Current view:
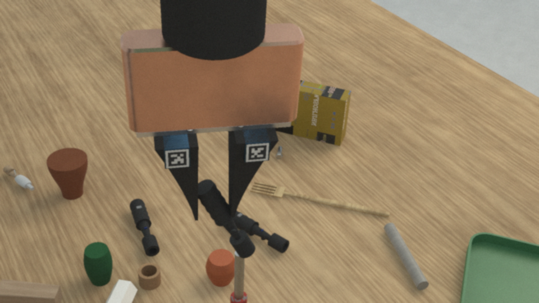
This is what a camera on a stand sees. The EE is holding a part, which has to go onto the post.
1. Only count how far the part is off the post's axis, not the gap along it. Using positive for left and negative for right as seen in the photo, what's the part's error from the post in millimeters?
-6 mm

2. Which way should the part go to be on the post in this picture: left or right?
left

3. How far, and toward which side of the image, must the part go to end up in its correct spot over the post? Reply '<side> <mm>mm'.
left 6mm

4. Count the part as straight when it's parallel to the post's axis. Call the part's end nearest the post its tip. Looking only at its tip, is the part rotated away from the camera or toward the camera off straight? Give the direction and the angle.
Away from the camera, 4°

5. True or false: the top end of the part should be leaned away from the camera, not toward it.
True

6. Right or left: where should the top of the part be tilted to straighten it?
right

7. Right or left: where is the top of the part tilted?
left
